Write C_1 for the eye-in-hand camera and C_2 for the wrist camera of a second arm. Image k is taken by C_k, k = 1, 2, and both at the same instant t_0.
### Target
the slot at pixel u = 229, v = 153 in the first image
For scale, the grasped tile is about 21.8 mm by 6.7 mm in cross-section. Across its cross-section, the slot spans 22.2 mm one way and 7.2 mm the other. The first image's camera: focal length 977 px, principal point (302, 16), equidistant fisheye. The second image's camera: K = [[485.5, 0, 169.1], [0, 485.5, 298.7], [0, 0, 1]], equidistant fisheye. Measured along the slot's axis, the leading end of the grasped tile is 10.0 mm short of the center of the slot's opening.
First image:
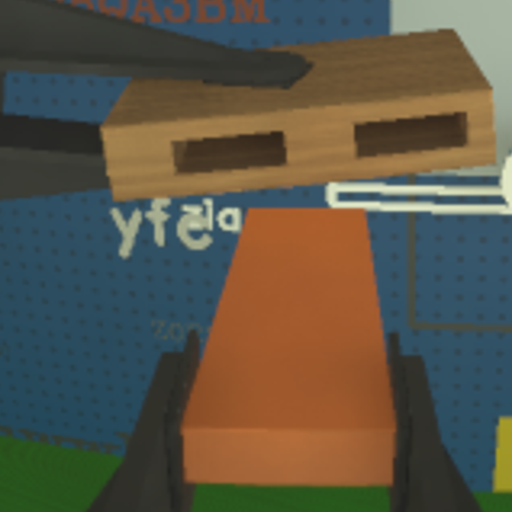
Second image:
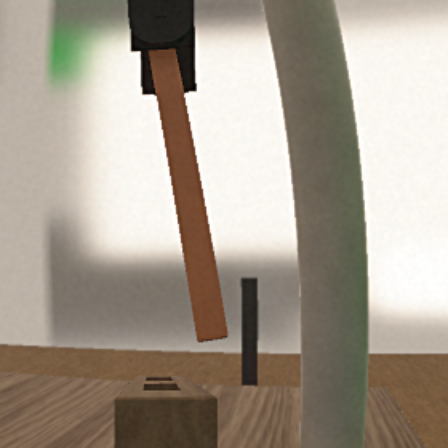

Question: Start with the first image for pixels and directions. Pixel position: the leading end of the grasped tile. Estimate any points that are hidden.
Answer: (306, 224)

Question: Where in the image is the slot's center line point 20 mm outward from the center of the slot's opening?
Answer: (220, 192)

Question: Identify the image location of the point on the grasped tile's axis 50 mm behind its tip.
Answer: (299, 321)

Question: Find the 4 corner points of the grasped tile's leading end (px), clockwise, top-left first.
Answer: (249, 207), (364, 207), (364, 241), (249, 240)

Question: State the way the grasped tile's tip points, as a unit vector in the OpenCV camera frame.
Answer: [0.02, -0.06, 1.00]

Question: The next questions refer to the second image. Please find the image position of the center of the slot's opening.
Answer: (160, 386)

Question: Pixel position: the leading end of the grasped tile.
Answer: (212, 340)

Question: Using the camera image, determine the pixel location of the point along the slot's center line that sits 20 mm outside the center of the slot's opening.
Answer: (160, 289)

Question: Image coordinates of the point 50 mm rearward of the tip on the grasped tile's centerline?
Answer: (178, 143)

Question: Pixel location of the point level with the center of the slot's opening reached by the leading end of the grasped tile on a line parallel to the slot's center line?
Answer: (212, 382)

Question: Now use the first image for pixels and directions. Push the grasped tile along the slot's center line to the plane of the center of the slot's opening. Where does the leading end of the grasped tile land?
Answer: (306, 204)

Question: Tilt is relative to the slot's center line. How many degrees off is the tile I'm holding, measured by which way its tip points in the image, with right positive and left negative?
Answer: 2°

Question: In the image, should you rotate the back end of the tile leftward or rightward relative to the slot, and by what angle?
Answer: Rightward, 2°

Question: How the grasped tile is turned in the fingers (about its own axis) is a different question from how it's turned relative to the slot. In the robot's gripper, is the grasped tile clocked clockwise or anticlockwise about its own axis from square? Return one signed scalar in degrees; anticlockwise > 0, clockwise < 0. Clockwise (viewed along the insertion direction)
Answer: 0

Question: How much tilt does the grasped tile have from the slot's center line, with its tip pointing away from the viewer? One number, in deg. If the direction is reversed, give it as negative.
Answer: 8

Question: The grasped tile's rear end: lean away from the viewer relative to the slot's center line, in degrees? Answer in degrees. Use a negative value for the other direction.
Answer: -8

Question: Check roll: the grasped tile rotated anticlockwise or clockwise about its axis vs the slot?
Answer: Clockwise

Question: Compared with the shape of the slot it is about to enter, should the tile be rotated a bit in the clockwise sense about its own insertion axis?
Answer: No

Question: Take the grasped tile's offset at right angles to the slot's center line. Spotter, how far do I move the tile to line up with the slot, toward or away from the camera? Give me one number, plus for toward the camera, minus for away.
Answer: +9 mm

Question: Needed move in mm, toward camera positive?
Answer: 9 mm

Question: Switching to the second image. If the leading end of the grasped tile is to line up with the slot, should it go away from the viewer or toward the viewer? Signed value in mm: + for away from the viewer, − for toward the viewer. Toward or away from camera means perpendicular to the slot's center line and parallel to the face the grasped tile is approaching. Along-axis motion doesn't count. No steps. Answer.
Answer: -15

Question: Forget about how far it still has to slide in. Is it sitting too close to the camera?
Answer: No

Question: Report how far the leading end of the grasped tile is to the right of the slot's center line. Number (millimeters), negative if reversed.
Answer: 11

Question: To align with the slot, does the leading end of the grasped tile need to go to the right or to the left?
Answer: Left
